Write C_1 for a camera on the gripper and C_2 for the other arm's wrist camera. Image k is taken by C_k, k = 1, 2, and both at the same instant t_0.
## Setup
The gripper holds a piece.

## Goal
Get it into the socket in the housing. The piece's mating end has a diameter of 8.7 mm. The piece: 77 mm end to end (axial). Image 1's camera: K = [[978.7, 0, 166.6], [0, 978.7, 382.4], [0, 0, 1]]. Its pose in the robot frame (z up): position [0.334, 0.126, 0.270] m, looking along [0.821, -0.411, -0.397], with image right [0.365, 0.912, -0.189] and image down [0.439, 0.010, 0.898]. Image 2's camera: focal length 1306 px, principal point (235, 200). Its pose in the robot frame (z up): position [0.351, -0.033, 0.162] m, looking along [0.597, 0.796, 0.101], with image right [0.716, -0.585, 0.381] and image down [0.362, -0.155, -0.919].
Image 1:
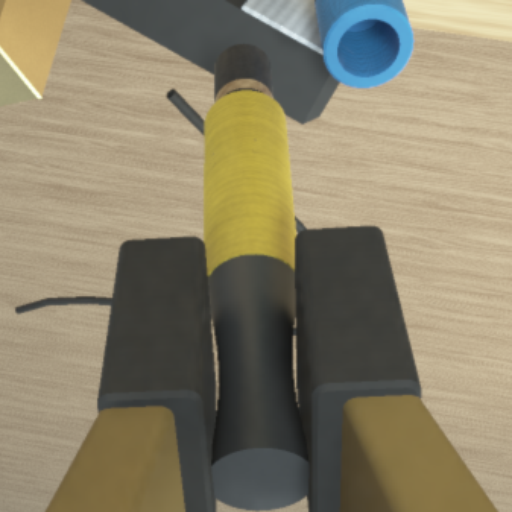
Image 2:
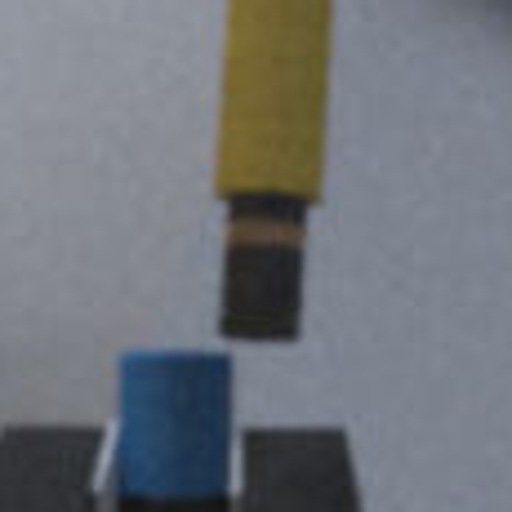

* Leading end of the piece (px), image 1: (242, 68)
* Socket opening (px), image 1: (368, 48)
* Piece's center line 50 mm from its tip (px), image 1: (252, 295)
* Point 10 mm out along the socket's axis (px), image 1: (376, 81)
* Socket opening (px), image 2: (176, 351)
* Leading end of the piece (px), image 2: (258, 340)
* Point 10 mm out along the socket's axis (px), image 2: (177, 267)
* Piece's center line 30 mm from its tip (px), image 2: (276, 67)
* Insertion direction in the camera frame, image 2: [-0.01, 0.99, -0.15]
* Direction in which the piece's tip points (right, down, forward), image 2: [-0.07, 0.98, -0.17]
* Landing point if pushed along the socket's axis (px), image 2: (258, 347)
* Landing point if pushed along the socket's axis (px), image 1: (242, 65)

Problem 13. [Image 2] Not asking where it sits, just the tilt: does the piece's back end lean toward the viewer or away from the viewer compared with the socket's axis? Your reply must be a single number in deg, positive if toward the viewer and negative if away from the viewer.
-1.5

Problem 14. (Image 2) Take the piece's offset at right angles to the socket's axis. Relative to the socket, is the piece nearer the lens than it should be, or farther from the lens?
Nearer

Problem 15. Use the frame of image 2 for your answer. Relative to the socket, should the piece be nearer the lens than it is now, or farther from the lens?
Farther

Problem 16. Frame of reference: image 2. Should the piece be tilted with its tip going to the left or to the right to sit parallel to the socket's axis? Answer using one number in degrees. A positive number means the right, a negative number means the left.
3.4

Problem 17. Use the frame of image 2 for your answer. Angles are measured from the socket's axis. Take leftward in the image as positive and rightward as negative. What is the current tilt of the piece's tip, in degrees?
3.4°

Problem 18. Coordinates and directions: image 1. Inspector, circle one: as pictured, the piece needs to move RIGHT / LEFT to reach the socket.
Right

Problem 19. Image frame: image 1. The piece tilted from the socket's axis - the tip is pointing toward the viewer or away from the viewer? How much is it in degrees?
Toward, 3.7°

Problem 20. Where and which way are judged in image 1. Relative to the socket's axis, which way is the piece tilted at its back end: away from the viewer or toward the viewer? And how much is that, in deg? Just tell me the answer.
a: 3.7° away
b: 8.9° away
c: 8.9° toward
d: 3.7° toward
a
